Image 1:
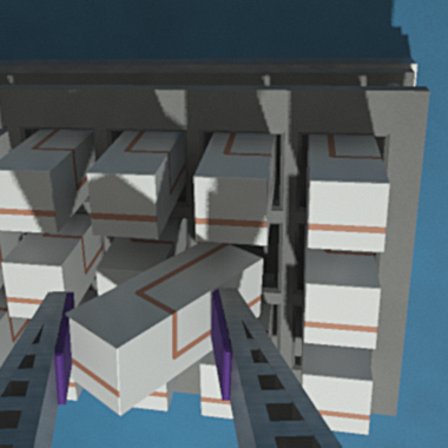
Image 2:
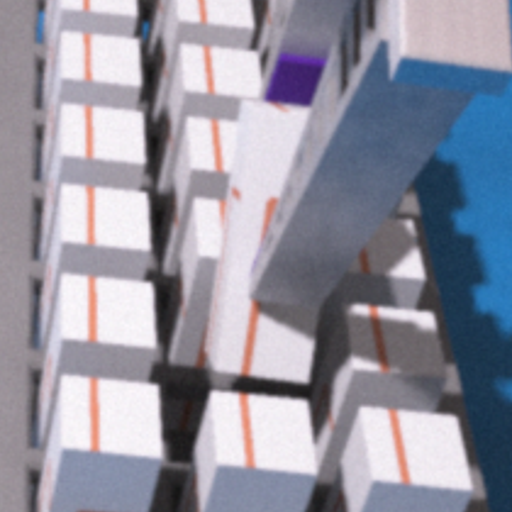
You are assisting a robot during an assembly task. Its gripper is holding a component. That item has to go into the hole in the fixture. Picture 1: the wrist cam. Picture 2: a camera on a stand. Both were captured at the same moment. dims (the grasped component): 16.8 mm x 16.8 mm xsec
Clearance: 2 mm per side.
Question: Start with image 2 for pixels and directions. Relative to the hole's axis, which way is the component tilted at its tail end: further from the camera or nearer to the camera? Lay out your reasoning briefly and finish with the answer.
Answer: If it were straight, the component would be seen about 47° from end-on
It's seen about 78° from end-on
Its tail end leans 78 - 47 = 31° further from the camera, so its leading end points nearer to the camera
Answer: Further

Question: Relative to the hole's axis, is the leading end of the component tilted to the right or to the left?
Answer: Right

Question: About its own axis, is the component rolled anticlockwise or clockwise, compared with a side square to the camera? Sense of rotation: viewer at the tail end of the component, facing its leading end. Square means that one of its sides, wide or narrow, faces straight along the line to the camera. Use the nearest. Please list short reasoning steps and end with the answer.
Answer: Across its leading end, its midline runs from (209, 361) to (300, 373)
Square to the camera, that would run from (209, 359) to (300, 374)
So it's rolled about 9° anticlockwise
Answer: Anticlockwise
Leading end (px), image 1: (235, 275)
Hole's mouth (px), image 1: (241, 256)
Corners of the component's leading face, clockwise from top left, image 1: (211, 236), (263, 258), (260, 315), (210, 290)
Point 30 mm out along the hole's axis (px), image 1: (229, 315)
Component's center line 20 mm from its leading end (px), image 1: (183, 307)
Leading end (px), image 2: (254, 367)
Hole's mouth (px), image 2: (222, 423)
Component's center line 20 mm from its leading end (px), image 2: (270, 261)
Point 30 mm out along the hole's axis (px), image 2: (255, 310)
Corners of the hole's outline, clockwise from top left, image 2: (166, 378), (272, 389), (281, 470), (171, 458)
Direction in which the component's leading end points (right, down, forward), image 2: [-0.12, 0.98, 0.15]
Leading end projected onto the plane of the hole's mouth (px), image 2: (237, 424)
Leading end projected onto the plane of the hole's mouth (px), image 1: (241, 247)

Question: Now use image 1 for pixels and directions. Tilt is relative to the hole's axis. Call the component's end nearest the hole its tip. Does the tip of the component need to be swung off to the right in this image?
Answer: No.

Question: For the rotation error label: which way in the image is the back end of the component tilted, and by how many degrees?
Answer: Left, 32°
